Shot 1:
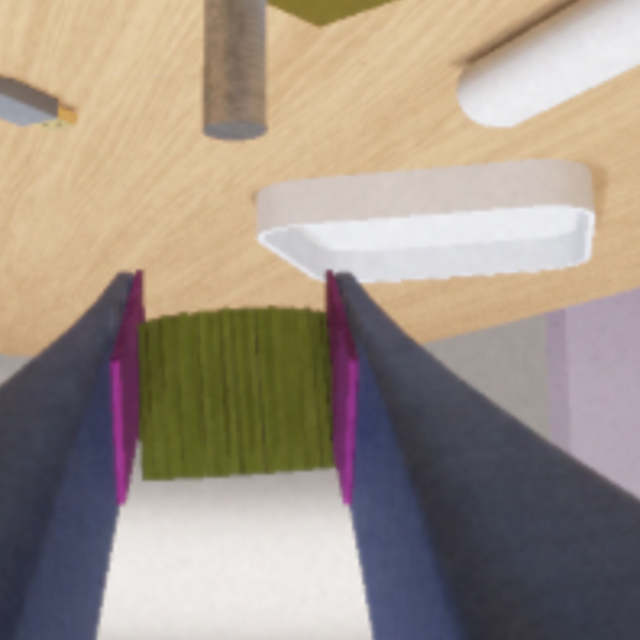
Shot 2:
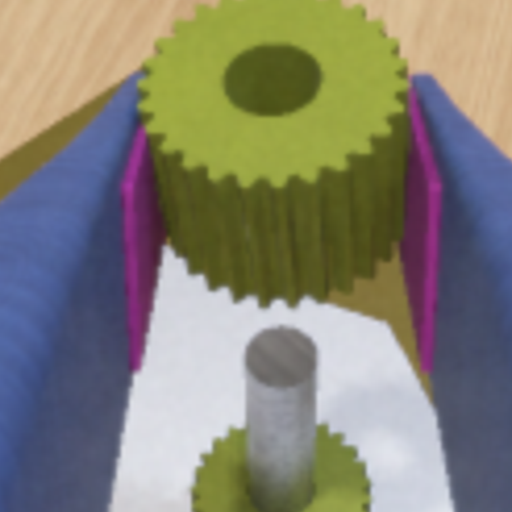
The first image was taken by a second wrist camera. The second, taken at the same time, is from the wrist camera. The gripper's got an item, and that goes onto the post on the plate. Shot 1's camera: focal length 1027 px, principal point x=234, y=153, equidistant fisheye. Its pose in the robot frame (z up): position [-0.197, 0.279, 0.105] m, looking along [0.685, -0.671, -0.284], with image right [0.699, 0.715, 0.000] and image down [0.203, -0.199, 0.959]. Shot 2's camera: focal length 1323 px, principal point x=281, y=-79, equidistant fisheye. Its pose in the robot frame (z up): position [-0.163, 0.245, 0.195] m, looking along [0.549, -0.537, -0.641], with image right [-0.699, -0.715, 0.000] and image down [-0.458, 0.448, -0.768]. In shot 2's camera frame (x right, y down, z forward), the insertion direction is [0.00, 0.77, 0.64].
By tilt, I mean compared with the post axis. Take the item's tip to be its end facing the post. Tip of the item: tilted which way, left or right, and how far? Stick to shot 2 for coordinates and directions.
4° to the right

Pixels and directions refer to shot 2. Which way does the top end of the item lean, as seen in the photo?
Left

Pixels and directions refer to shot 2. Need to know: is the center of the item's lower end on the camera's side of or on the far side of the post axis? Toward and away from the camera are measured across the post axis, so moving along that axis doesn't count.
far side

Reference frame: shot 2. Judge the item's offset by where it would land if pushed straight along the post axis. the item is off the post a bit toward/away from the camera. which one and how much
away, 2.8 mm

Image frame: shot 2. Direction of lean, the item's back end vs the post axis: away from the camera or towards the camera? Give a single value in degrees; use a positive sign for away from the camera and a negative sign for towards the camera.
-1
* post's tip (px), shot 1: x=234, y=131
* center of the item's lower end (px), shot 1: x=230, y=322
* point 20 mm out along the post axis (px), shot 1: x=234, y=283
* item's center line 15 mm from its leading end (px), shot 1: x=238, y=439
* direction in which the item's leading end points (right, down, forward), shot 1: [-0.07, -0.95, 0.30]
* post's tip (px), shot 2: x=281, y=356
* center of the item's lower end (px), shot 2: x=286, y=207
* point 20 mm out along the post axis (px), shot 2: x=281, y=256
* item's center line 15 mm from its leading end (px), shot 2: x=276, y=111
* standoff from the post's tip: 2.46 cm
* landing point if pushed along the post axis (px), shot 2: x=286, y=336
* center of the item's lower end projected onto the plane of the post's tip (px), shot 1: x=230, y=137
